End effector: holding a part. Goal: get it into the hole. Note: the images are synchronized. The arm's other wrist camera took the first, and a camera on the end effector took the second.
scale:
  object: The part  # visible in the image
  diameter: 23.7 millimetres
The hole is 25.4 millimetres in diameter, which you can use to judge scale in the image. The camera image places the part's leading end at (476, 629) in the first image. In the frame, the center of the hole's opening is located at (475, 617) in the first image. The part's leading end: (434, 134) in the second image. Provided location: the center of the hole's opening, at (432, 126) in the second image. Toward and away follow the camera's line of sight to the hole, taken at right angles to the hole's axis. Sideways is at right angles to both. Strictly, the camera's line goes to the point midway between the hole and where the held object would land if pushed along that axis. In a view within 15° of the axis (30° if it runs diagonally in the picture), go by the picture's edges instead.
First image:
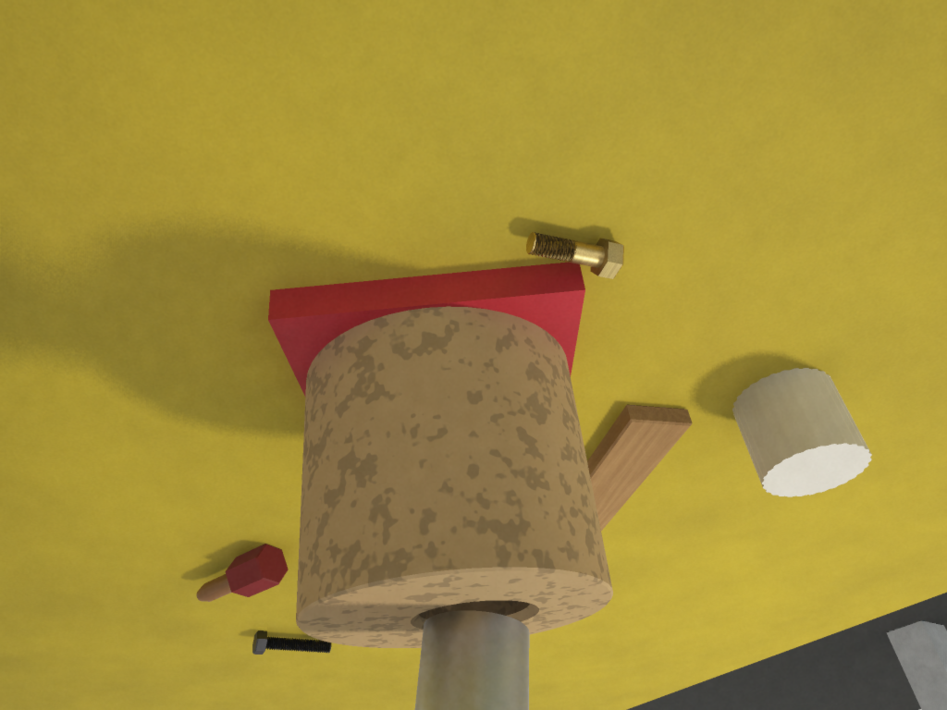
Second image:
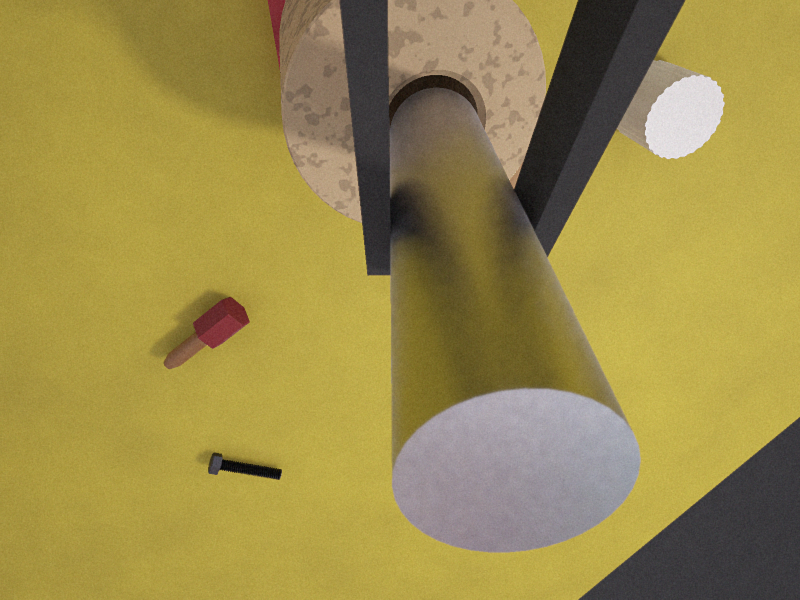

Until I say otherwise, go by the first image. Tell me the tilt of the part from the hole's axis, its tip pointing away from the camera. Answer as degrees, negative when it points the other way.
7.6

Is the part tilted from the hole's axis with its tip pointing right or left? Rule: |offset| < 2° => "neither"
Right

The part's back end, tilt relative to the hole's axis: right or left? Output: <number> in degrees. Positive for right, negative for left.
-8.6

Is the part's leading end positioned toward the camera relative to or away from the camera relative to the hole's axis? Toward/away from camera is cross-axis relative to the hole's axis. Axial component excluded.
Away

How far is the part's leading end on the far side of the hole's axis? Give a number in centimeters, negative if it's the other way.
0.13
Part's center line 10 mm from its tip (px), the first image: (473, 677)
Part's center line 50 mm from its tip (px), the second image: (453, 215)
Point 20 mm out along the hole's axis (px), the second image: (451, 160)
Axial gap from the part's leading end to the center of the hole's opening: 0.25 cm
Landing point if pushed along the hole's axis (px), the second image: (432, 130)
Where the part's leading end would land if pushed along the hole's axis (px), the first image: (475, 618)
